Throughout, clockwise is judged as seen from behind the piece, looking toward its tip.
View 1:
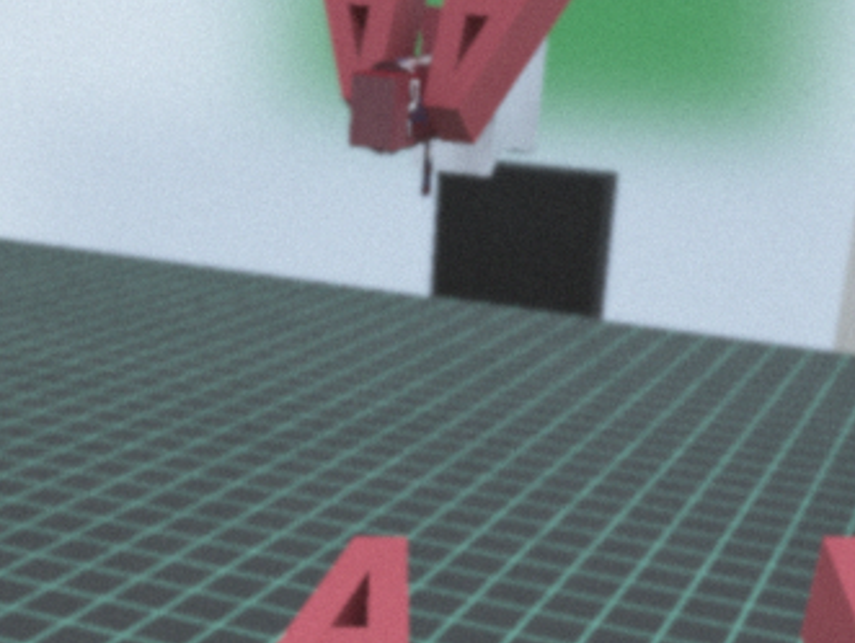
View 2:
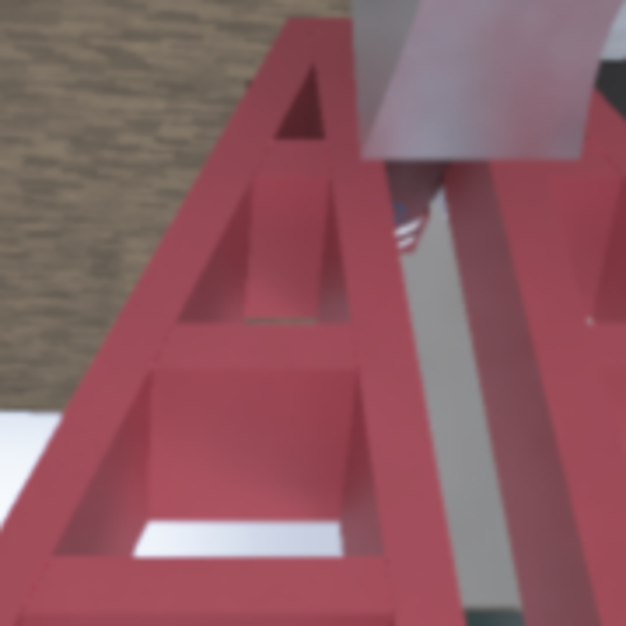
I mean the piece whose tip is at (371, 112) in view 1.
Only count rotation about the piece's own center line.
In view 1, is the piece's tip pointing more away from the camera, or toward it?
toward
